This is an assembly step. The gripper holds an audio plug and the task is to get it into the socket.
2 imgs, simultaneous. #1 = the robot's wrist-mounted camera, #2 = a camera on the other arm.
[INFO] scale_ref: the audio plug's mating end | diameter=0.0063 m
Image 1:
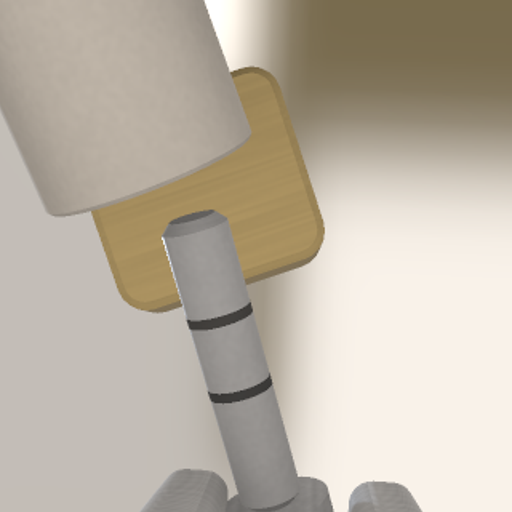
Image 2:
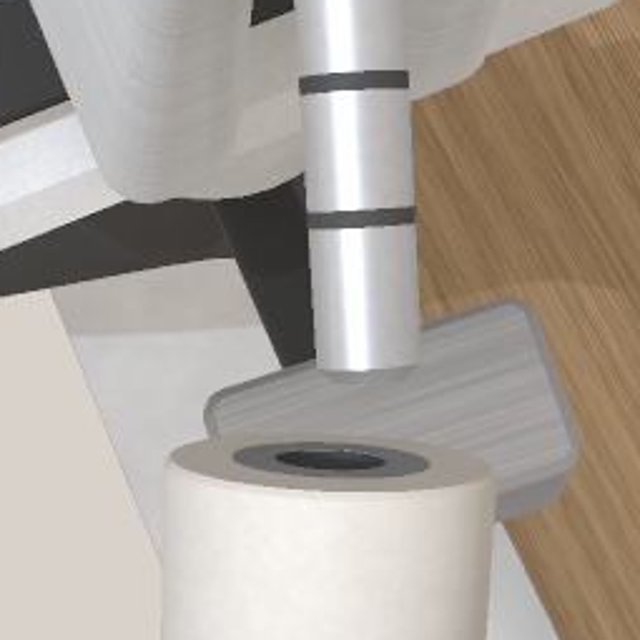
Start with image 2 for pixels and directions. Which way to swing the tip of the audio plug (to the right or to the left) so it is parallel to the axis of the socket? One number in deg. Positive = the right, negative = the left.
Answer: -6

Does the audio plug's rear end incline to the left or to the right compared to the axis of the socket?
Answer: Left

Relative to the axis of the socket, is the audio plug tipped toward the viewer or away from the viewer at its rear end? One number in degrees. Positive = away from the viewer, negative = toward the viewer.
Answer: 2
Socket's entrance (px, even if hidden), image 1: x=150, y=174
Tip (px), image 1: x=191, y=217
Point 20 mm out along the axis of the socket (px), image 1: x=228, y=367
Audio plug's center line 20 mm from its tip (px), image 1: x=247, y=413
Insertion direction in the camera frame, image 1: [-0.33, -0.85, -0.40]
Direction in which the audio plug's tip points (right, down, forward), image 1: [-0.24, -0.90, -0.37]
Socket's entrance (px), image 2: x=330, y=460
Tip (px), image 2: x=370, y=380
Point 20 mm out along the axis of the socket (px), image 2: x=344, y=113
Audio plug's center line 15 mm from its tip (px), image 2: x=355, y=120
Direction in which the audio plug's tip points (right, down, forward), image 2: [0.06, 0.96, 0.27]
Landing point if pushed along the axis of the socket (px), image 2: x=366, y=458
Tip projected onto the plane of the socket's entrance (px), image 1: x=172, y=167
